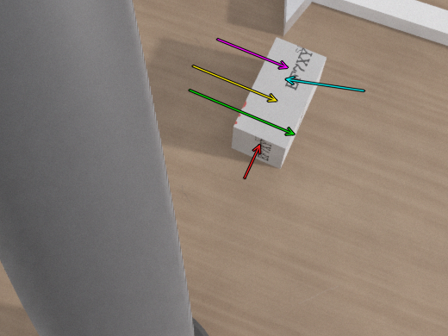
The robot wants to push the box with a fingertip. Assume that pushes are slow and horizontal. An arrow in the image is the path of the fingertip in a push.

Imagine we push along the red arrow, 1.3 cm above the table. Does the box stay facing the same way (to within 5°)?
Yes.
